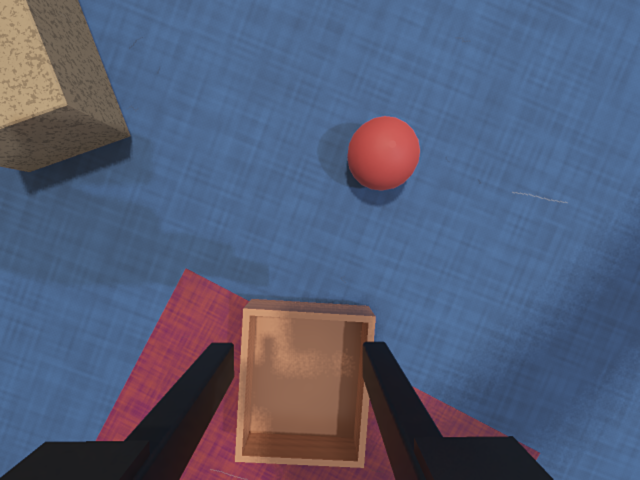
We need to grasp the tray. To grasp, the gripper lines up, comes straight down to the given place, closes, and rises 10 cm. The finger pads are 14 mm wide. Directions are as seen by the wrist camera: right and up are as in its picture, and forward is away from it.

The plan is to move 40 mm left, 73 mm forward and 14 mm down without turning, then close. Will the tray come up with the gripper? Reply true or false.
true

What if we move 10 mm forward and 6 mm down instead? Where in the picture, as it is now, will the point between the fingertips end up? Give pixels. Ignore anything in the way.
(300, 362)

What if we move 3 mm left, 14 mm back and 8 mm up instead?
(286, 353)

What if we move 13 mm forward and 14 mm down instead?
(301, 379)

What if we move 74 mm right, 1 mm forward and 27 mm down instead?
(495, 429)

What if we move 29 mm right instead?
(378, 359)

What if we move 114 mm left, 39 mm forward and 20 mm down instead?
(82, 365)

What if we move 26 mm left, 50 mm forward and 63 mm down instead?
(258, 433)
